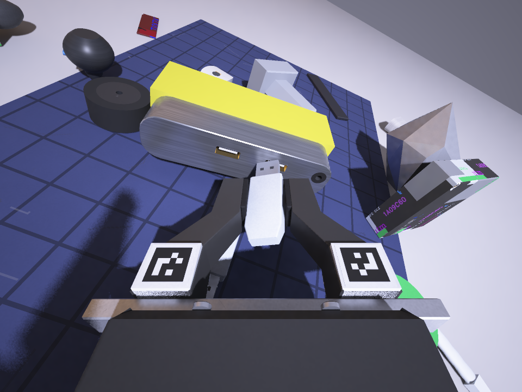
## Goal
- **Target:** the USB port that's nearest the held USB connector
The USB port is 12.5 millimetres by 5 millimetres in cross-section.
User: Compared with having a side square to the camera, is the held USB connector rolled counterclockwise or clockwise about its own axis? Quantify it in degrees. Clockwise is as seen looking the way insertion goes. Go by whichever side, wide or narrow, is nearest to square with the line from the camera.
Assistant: counterclockwise, 16.2 degrees
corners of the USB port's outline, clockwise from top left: (266, 159), (287, 165), (284, 172), (263, 166)
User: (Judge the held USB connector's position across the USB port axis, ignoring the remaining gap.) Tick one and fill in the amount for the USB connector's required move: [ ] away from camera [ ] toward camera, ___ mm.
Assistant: Away from camera, 1.7 mm
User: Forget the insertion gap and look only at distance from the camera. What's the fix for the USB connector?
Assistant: Move it away from the camera.
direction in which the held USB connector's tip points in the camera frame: [0.04, -0.75, 0.65]
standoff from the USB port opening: 0.03 cm
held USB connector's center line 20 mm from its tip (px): (266, 191)
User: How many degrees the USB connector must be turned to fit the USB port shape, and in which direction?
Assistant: 33.5° clockwise
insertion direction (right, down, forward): [0.02, -0.76, 0.65]
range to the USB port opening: 12.9 cm
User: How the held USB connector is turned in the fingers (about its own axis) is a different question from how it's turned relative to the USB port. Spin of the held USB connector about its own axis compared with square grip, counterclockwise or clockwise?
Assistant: counterclockwise
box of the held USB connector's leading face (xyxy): [256, 159, 280, 168]
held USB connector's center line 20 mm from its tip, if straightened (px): (267, 192)
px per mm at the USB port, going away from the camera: 1.4
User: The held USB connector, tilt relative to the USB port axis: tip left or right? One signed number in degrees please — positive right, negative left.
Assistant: 1.6
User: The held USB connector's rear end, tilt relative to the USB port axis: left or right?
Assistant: left
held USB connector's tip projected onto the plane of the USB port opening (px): (268, 163)
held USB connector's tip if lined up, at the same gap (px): (275, 166)
